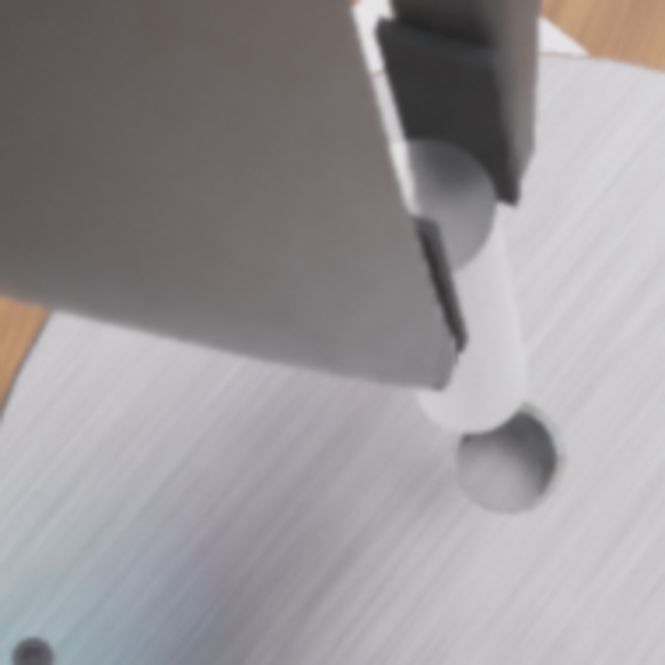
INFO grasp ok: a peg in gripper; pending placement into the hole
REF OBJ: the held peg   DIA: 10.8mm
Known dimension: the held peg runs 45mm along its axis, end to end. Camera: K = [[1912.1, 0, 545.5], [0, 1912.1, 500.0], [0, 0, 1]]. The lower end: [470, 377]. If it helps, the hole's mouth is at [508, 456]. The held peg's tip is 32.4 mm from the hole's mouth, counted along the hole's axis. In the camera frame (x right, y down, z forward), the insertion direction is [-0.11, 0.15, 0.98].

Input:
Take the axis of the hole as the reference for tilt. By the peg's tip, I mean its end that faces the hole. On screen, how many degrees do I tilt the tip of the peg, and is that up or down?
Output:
3°, up

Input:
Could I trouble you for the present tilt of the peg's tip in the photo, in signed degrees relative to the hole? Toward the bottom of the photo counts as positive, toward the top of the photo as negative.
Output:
+3°

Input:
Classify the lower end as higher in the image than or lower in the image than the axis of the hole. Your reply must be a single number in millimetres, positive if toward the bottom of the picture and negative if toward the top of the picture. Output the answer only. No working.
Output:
-1.9

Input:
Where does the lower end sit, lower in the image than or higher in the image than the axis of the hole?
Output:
higher

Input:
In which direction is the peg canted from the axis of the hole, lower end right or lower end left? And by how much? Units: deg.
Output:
right, 9°

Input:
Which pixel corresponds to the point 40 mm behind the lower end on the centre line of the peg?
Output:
[427, 231]

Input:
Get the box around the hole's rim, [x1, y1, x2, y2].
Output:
[457, 406, 558, 506]

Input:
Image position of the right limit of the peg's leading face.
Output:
[527, 376]

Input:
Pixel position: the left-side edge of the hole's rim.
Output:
[457, 455]

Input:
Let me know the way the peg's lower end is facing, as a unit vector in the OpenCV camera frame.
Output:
[0.04, 0.21, 0.98]

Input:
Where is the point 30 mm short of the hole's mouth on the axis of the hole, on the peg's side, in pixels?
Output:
[537, 403]

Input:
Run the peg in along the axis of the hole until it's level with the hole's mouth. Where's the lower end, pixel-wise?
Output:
[449, 438]
